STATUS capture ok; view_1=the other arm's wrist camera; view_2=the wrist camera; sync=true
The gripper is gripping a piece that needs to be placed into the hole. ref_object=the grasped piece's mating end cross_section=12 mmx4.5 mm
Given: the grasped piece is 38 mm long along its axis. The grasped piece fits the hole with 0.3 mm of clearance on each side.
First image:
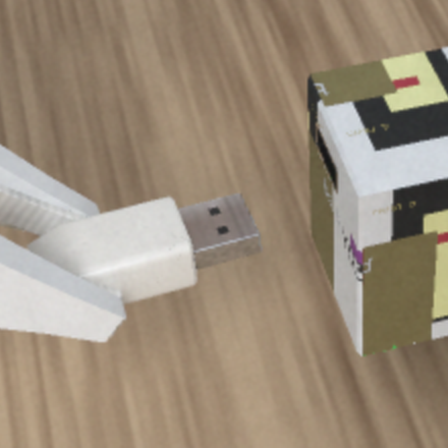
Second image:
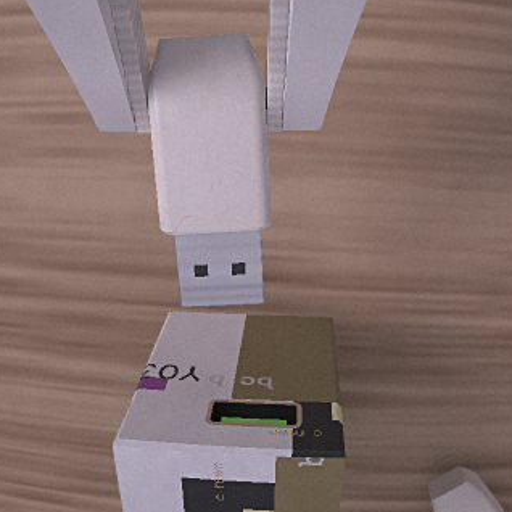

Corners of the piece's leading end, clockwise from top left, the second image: (184, 295), (263, 291), (264, 304), (181, 308)
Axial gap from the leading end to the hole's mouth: 15.4 mm
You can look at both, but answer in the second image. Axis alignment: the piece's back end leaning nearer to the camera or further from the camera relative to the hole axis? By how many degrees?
1° further
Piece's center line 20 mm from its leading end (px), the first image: (139, 251)
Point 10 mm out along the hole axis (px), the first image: (272, 169)
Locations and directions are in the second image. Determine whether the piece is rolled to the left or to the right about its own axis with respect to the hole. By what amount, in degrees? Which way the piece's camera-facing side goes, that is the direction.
4° right
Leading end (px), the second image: (223, 299)
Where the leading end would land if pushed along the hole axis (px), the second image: (225, 387)
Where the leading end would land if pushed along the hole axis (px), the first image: (335, 203)
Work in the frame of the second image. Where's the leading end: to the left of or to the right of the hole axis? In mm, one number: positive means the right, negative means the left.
-4.4
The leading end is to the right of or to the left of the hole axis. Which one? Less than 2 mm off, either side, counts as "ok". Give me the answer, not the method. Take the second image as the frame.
Left
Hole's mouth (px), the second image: (254, 413)
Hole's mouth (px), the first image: (326, 157)
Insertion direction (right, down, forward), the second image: [0.00, 0.94, 0.34]
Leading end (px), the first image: (251, 221)
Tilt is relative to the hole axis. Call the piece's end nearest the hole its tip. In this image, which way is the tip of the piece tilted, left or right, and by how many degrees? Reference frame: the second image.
Right, 3 degrees
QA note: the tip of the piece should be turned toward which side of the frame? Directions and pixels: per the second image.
Left
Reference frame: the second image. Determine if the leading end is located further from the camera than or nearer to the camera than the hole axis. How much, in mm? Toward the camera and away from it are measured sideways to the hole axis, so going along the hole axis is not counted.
7.1 mm further
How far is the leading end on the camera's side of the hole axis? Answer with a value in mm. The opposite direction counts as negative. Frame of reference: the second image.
-7.1
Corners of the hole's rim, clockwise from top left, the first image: (316, 124), (337, 171), (337, 192), (317, 145)
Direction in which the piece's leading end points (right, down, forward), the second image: [0.06, 0.94, 0.33]
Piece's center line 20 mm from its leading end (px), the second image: (213, 166)
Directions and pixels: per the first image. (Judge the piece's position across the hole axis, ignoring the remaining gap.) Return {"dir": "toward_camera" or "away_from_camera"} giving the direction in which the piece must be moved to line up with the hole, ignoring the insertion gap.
{"dir": "toward_camera"}
